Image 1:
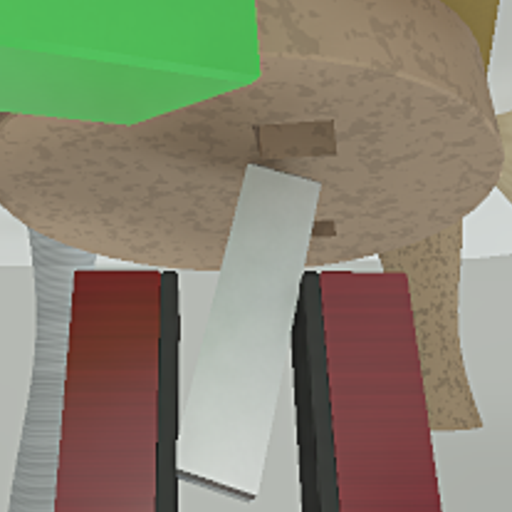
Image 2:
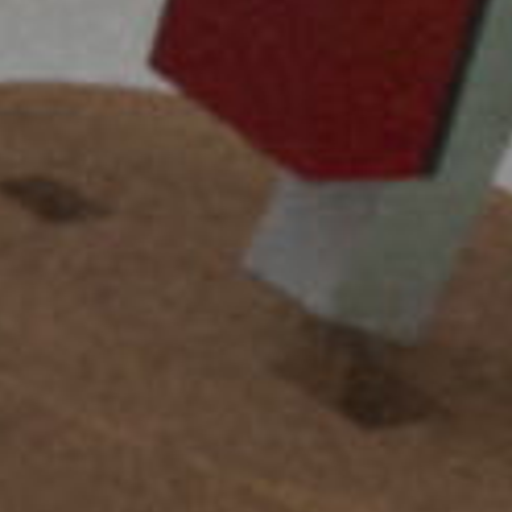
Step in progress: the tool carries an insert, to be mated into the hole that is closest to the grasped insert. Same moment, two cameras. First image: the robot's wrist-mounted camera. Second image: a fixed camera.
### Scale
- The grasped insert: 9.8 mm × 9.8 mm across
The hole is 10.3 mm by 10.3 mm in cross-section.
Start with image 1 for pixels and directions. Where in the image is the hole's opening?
(295, 140)
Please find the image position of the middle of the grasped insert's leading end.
(282, 182)
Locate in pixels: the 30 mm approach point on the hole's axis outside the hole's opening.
(315, 394)
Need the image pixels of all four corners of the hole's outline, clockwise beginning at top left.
(252, 125), (333, 119), (337, 154), (261, 160)
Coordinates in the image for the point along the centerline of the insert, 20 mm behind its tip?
(247, 336)
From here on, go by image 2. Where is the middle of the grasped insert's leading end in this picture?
(324, 311)
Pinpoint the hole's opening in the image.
(361, 390)
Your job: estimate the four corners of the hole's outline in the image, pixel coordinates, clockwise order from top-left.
(263, 367), (356, 350), (459, 414), (366, 432)
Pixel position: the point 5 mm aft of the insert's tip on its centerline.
(353, 249)
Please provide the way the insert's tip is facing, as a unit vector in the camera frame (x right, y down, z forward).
[-0.43, 0.90, 0.11]
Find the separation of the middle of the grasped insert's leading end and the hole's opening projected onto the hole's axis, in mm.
2.6
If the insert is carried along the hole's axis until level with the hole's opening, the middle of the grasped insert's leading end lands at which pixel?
(314, 343)
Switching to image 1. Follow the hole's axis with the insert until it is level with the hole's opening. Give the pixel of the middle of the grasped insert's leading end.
(281, 164)
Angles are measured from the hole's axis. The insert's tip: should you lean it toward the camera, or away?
away
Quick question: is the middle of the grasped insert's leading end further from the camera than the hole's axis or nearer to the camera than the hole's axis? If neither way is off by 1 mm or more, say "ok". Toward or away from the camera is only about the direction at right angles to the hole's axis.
further
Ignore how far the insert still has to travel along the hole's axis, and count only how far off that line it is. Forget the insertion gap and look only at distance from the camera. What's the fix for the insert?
Move it toward the camera.
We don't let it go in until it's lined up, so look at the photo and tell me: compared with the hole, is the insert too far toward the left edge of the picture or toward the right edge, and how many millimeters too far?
Toward the left edge, 2.2 mm
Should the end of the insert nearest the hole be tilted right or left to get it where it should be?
left
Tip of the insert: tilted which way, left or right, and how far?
16° to the right
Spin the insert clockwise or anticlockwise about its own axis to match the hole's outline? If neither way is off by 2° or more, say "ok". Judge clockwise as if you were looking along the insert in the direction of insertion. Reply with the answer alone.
anticlockwise
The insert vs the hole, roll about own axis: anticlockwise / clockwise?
clockwise
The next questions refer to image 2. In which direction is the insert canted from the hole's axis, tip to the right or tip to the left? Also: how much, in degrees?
8° left
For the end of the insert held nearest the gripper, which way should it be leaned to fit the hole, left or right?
left
